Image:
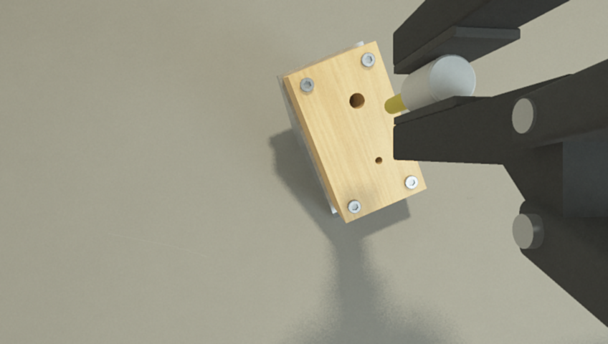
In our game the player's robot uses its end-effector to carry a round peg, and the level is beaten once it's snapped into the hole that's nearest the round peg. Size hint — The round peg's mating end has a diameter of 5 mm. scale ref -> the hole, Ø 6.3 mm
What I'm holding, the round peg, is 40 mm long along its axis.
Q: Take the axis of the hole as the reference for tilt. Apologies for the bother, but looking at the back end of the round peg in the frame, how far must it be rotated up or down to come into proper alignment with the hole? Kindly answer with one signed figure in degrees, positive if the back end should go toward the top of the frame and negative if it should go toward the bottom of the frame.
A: -10°

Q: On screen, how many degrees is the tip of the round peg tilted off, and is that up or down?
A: 10°, down
